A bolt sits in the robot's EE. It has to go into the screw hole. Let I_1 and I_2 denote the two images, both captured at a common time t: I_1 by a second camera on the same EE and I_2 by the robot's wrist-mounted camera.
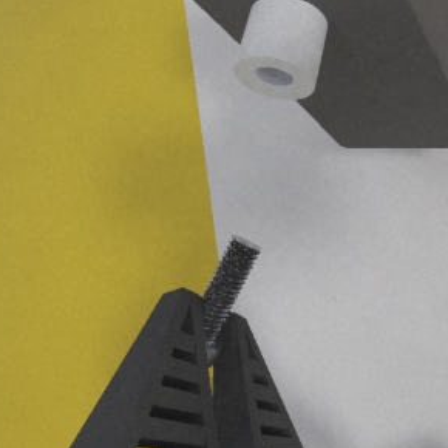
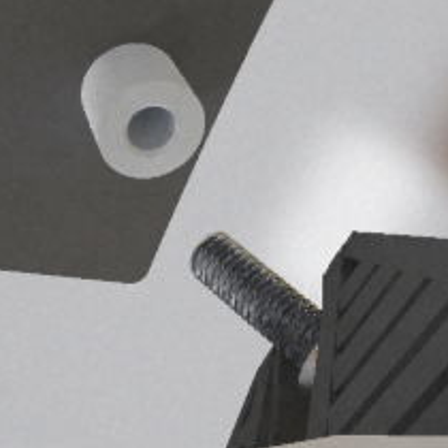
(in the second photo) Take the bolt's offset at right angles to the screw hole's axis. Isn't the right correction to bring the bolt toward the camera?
No
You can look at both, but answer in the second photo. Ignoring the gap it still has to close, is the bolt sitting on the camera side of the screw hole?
Yes
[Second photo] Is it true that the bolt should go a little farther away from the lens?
Yes
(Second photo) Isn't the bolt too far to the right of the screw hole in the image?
No
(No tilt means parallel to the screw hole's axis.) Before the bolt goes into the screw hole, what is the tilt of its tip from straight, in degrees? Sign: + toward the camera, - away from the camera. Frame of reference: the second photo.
+10°
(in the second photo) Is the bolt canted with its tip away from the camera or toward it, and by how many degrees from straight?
Tip toward the camera, 10°
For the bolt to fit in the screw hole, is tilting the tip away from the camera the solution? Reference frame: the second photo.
Yes
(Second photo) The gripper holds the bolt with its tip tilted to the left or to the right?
The tip is tilted to the left.
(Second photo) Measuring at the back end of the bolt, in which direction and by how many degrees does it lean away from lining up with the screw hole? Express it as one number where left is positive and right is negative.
-18°
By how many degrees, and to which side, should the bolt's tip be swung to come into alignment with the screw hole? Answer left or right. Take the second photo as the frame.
18 degrees, right
